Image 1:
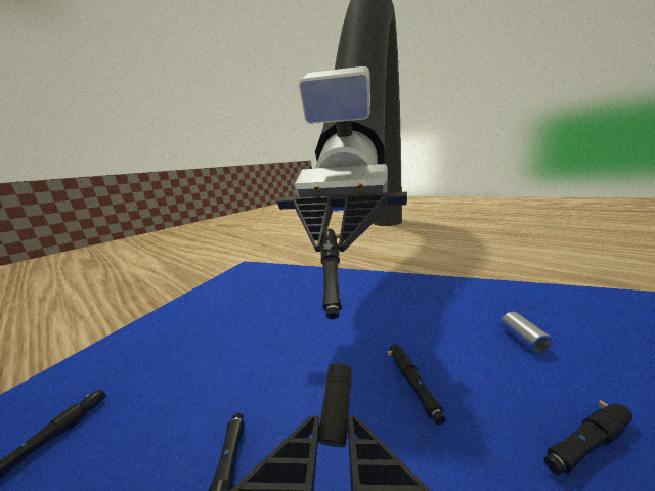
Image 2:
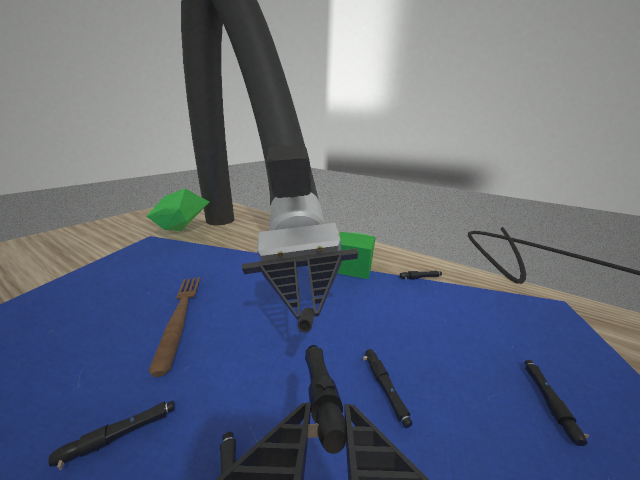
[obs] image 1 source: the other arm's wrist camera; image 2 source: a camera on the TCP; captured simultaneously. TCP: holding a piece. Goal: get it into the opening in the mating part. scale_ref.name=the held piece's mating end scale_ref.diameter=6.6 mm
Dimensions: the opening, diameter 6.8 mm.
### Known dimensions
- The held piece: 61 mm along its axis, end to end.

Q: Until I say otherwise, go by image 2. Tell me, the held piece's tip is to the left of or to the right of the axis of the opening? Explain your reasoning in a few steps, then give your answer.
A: Leading end at [312, 350], opening at [304, 325]
Gap along the axis ≈ 24.8 mm
Pushed straight in, it lands at [315, 332]
Its miss has a component of 12.4 px to the right
Scale that way ≈ 1.54 px/mm
Offset = 12.4 / 1.54 = 8.1 mm
Answer: Right
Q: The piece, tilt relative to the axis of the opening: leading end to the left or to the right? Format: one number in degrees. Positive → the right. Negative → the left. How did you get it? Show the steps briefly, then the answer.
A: Leading end at [312, 350]
50 mm back along its center line: [328, 414]
If it were straight, that would be at [301, 422]
The difference has a component of 25.0 px to the right
At about 2.94 px/mm, that's 25.0 / 2.94 = 8.5 mm
Its tail end leans asin(8.5 / 50) = 10° that way, so its leading end points to the left
Answer: -10
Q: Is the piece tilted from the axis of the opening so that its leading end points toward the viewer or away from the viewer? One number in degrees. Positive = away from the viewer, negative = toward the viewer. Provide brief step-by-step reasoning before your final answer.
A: Leading end at [312, 350]
50 mm back along its center line: [328, 414]
If it were straight, that would be at [301, 422]
The difference has a component of 11.2 px toward the viewer
At about 2.91 px/mm, that's 11.2 / 2.91 = 3.8 mm
Its tail end leans asin(3.8 / 50) = 4° that way, so its leading end points away from the viewer
Answer: +4
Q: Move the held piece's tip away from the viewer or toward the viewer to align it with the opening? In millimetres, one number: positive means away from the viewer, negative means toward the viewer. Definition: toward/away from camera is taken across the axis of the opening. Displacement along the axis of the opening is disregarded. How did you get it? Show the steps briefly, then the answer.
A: Image 2: leading end at [312, 350], opening at [304, 325]
Image 1: leading end at [332, 316], opening at [340, 367]
Let g be the gap along the axis, d the offset away from image 2's camera, and s the offset to the right in image 2
s ≈ 8.1 mm
In image 2 it looks 11.1 mm out along the axis: 0.37 g + 0.93 d - 0.06 s = 11.1
In image 1 it looks 21.6 mm out along the axis: 0.94 g - 0.31 d - 0.12 s = 21.6
Solving: g = 24.9 mm, d = 2.6 mm
Answer: -2.6
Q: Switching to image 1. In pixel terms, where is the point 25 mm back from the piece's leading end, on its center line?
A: [330, 275]
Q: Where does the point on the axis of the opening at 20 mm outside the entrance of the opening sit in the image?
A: [345, 321]
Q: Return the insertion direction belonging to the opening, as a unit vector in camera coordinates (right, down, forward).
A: [-0.13, 0.68, -0.72]
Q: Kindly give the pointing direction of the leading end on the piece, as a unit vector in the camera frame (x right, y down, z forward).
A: [0.05, 0.70, -0.71]
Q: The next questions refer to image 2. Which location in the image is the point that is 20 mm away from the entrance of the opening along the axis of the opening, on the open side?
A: [300, 338]
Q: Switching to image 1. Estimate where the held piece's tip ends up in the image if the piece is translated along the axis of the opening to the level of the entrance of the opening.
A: [324, 369]
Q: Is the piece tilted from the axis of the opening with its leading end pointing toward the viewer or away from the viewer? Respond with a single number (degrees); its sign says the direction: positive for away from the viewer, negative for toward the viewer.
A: 0
